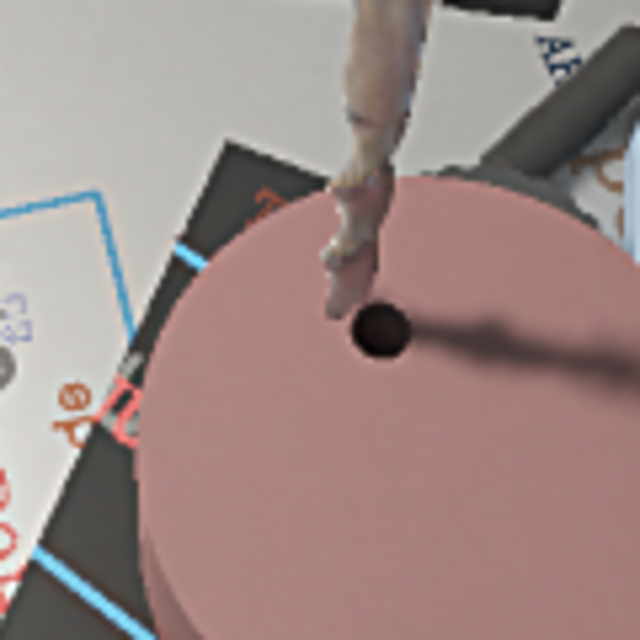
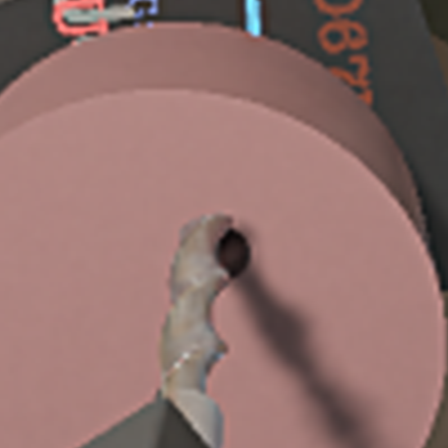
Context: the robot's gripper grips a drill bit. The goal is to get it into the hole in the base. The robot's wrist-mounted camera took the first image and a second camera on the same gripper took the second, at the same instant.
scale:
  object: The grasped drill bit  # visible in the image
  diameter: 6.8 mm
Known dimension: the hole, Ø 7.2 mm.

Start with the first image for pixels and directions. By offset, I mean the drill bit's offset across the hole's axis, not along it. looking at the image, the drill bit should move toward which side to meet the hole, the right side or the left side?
the right side
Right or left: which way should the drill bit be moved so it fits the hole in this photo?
right
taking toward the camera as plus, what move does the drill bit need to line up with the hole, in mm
+1.2 mm
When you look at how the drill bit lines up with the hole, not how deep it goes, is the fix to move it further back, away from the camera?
No
